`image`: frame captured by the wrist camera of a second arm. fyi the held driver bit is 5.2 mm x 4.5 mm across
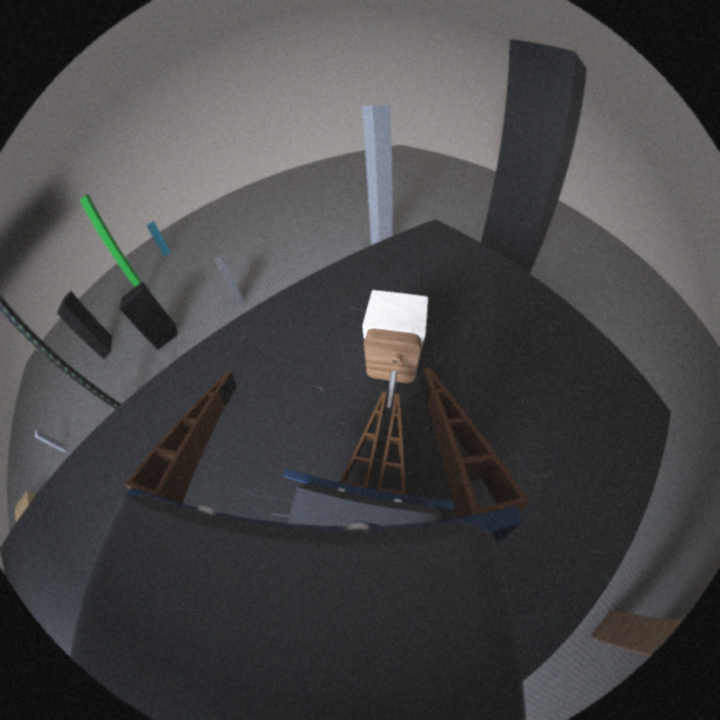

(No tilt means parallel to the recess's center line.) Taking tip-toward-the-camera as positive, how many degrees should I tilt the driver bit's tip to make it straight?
-11 degrees
